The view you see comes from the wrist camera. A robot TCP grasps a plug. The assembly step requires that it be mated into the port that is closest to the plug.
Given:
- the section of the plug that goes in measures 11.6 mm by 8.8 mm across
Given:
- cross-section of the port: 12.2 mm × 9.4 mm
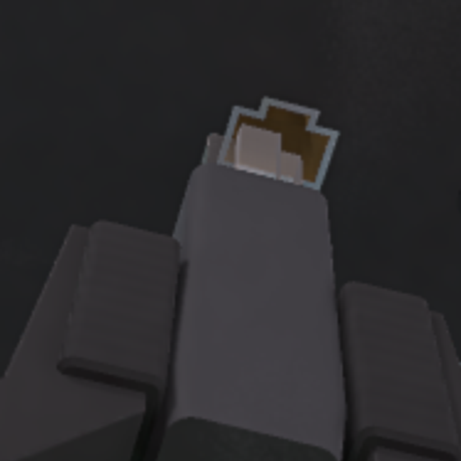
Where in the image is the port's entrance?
(277, 148)
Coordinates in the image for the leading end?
(248, 166)
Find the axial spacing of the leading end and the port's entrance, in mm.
6.7 mm
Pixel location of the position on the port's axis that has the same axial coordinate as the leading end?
(278, 175)
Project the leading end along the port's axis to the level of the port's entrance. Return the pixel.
(249, 140)
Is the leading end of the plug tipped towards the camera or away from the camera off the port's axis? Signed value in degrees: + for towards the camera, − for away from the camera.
-3
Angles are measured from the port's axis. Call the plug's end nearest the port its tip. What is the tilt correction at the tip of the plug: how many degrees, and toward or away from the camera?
3° toward the camera
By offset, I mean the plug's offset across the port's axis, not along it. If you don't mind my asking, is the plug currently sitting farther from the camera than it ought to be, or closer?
closer
